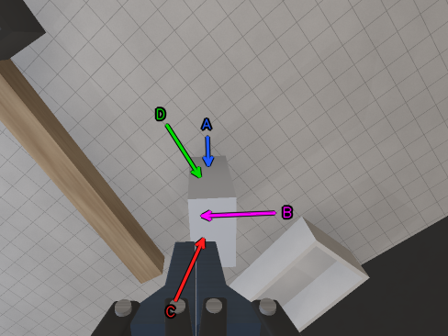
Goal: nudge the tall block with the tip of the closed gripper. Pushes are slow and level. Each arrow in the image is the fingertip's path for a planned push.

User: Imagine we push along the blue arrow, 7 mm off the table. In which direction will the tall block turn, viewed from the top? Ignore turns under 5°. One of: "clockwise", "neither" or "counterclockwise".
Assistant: neither
